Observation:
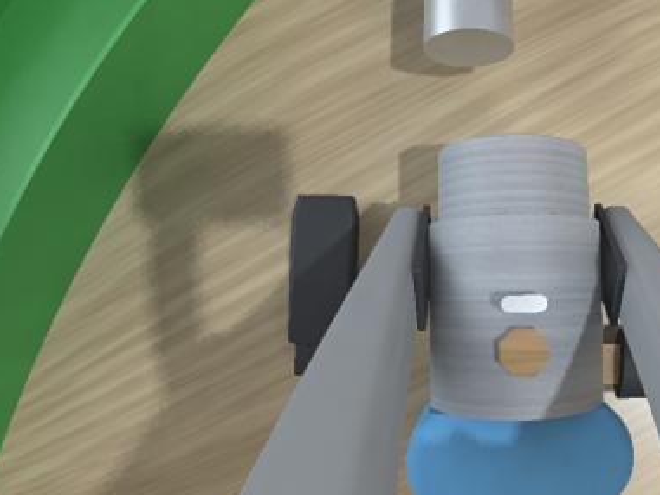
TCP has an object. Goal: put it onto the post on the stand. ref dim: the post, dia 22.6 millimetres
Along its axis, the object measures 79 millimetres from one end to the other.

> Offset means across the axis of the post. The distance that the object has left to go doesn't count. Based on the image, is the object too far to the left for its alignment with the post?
No
